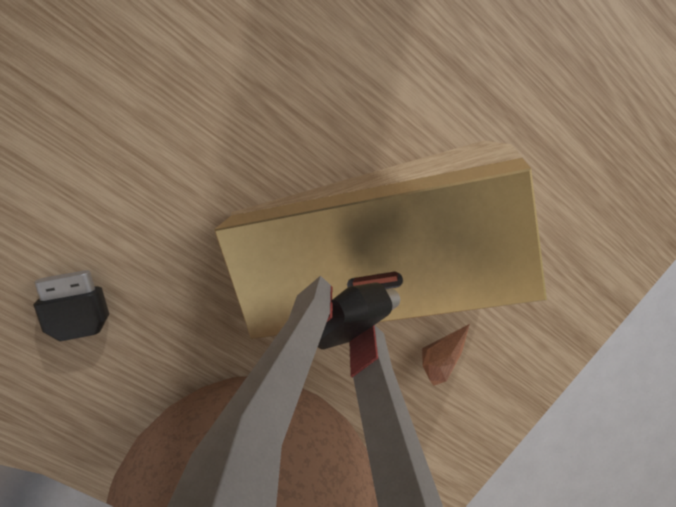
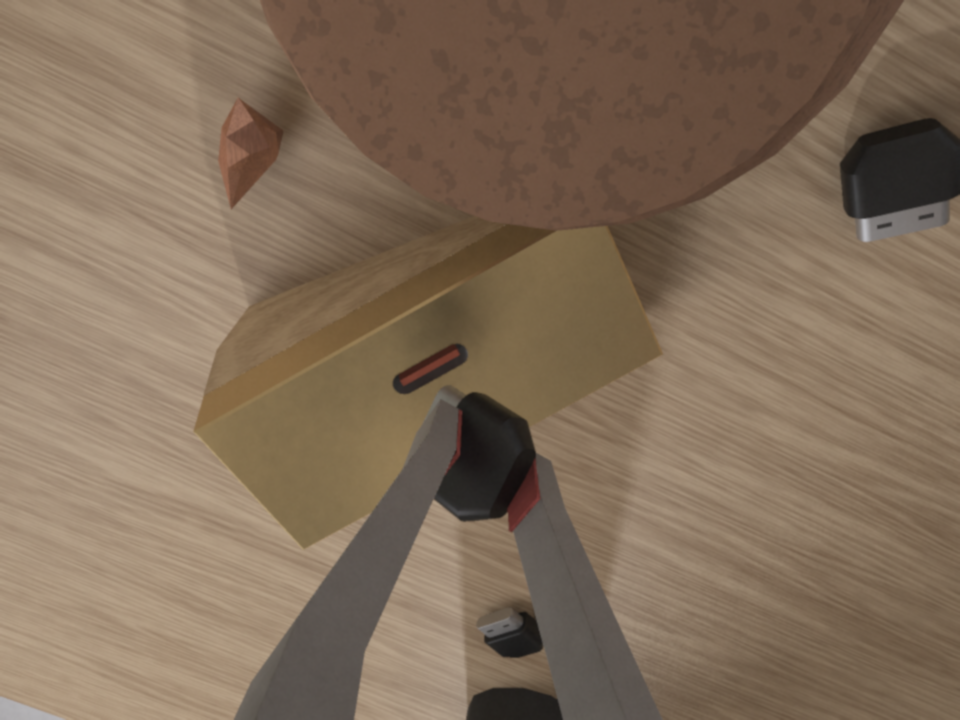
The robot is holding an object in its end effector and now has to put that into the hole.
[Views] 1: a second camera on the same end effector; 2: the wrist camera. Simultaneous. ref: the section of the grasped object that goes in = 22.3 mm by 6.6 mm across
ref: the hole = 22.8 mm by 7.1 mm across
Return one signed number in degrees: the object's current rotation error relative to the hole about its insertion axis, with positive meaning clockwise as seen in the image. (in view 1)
-29
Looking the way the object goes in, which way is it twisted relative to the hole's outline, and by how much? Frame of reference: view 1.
Counterclockwise, 29°
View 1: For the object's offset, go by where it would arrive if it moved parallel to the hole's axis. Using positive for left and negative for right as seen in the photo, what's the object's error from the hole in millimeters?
-3.3 mm
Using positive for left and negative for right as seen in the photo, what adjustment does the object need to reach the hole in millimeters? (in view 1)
+3.3 mm
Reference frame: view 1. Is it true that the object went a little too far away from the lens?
No
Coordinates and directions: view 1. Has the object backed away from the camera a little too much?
No
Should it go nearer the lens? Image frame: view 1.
No
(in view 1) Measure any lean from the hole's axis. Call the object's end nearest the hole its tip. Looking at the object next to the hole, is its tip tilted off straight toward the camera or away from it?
Its tip is tilted off away from the camera.
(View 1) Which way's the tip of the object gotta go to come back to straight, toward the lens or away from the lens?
Toward
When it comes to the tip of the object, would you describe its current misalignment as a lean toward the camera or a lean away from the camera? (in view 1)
Away
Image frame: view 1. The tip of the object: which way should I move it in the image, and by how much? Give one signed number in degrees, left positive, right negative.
33°
